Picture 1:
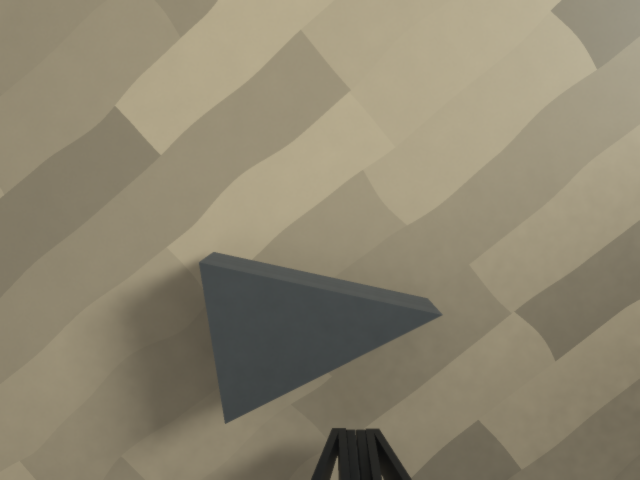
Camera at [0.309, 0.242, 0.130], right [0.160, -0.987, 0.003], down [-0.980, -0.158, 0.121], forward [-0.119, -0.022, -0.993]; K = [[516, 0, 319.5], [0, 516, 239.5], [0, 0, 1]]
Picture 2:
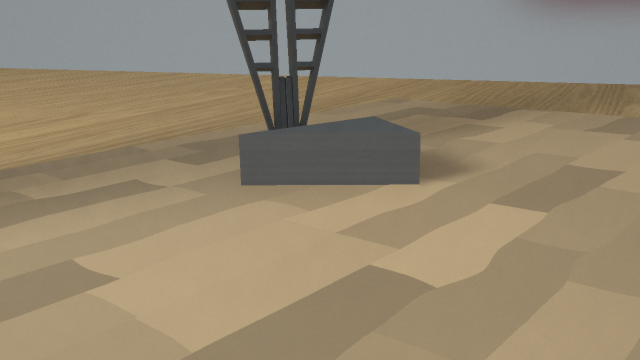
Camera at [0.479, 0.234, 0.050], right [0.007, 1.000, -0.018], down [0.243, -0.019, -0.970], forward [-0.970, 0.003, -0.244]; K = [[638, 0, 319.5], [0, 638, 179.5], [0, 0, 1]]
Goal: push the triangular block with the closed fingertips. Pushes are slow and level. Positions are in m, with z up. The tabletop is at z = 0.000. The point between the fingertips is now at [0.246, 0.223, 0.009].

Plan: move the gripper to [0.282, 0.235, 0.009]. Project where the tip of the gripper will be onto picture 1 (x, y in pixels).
[329, 294]

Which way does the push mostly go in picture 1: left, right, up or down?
up

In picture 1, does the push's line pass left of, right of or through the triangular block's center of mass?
Right of it

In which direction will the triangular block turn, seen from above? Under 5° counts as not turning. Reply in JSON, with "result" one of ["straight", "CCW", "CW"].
{"result": "CCW"}
